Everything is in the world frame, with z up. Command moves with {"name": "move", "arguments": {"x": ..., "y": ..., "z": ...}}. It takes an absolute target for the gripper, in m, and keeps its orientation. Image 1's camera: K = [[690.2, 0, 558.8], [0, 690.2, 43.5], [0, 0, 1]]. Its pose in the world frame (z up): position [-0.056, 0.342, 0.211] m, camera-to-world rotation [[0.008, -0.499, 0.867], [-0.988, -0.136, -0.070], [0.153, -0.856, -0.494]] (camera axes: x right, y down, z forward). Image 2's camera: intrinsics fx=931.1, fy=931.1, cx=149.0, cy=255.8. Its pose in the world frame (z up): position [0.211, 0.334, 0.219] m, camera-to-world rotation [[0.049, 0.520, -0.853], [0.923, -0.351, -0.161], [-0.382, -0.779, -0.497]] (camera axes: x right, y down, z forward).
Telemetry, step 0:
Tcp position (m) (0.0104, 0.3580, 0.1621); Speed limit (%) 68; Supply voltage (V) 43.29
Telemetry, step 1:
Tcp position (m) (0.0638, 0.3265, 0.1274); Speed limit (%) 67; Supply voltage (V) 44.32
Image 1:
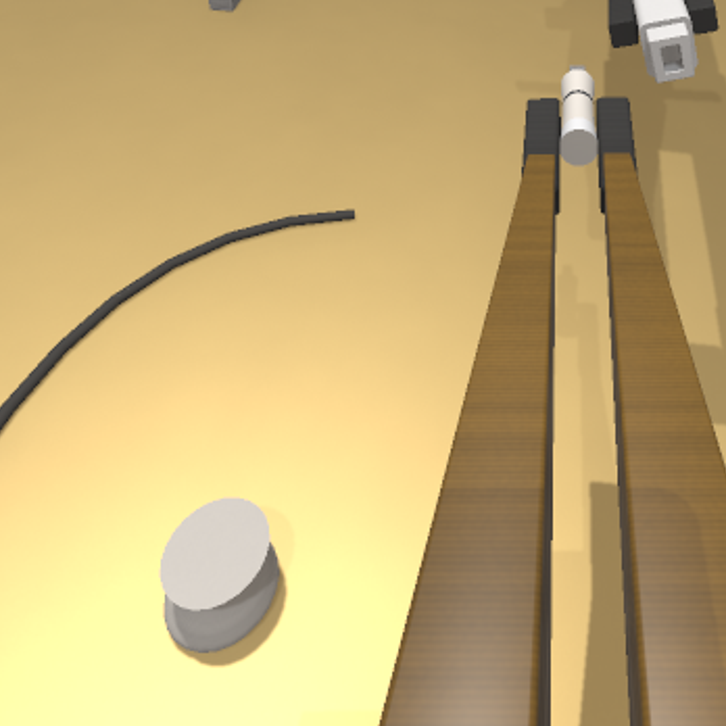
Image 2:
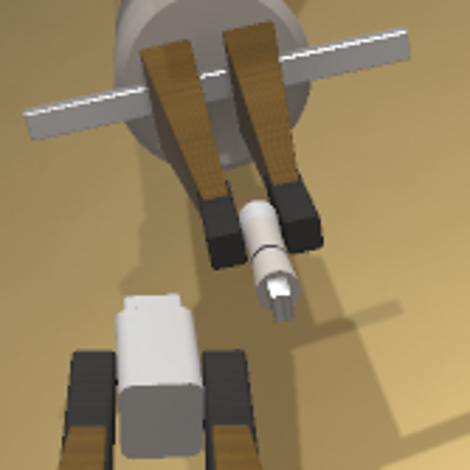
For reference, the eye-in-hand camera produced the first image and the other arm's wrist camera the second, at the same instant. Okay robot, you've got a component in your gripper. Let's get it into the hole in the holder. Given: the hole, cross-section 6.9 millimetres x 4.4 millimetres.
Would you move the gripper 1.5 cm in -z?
{"name": "move", "arguments": {"x": 0.0638, "y": 0.3265, "z": 0.1124}}
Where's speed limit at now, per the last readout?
67%
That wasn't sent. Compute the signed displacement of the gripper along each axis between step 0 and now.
(0.0534, -0.0315, -0.0347)
